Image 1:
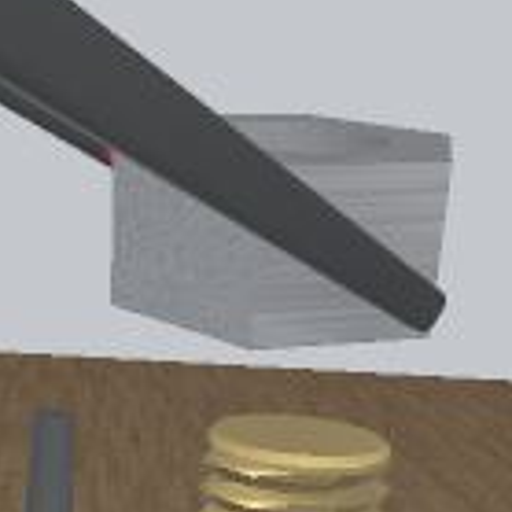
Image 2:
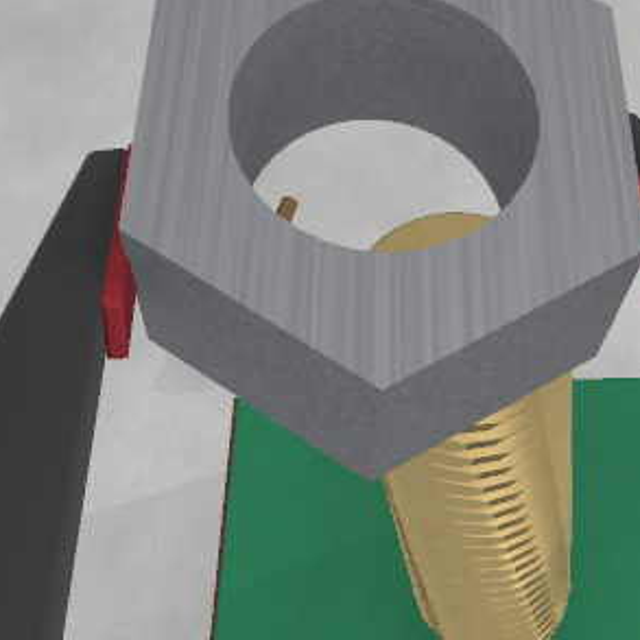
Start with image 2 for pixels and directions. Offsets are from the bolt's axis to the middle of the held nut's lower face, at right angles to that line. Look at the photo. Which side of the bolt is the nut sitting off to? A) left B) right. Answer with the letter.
A
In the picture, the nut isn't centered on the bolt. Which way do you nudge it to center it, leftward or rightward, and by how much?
Rightward, 7 mm
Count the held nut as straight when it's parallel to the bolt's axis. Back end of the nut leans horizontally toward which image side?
Right
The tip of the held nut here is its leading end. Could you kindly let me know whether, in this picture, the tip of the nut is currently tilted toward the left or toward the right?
The tip is tilted toward the left.
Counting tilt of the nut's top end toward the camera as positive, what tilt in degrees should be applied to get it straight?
-6°
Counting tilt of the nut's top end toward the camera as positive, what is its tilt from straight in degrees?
6°
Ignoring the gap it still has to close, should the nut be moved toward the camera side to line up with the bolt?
No
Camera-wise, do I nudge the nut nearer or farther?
farther
